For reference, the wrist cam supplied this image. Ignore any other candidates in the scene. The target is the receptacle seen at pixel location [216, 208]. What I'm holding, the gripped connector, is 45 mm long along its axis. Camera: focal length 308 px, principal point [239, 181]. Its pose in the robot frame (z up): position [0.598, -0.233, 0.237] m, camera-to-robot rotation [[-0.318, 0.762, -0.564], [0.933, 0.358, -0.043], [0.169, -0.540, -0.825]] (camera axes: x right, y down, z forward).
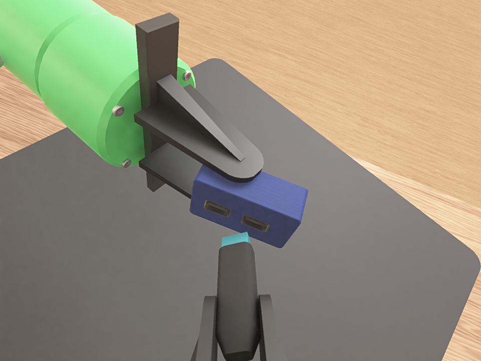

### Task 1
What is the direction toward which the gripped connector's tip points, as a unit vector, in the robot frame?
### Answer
[-0.89, -0.26, -0.39]

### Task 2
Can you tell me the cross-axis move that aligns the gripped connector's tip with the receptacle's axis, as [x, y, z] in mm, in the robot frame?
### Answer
[0.0, -12.1, 0.1]

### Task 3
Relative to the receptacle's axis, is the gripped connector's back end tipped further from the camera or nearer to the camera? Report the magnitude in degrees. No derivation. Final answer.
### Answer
21 degrees nearer

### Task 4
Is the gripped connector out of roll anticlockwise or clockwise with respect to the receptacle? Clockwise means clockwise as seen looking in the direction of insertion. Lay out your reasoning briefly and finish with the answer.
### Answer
Across its tip, its midline runs from [223, 242] to [249, 236]
Matched to the receptacle, that would run from [223, 237] to [249, 241]
So it's rolled about 30° anticlockwise
Answer: anticlockwise

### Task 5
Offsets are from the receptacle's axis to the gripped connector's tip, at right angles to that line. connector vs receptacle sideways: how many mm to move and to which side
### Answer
12.0 mm, left

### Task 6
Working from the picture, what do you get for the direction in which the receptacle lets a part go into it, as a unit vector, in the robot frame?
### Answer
[-1.00, 0.00, -0.05]

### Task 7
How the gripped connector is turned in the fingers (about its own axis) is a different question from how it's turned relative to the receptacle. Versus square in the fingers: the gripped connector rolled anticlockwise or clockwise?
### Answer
anticlockwise

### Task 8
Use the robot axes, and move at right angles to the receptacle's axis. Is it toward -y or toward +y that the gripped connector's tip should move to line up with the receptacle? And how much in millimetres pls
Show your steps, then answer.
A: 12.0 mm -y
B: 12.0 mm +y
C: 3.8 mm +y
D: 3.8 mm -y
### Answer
Move to the right ≈ -12.0 mm, along [0.00, 1.00, -0.04]
Move further from the camera ≈ 0.3 mm, along [0.05, -0.04, -1.00]
y: -12.0 × 1.0 + 0.3 × -0.04 = -12.0 mm
Answer: A

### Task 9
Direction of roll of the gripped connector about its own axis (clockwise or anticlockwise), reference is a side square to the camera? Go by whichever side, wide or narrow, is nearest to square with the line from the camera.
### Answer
anticlockwise
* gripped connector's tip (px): [236, 239]
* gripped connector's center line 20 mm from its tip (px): [237, 281]
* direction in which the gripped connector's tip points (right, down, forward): [-0.02, -0.56, 0.83]
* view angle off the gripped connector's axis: 45 degrees
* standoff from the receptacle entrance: 9.9 mm
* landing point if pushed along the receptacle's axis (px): [244, 219]
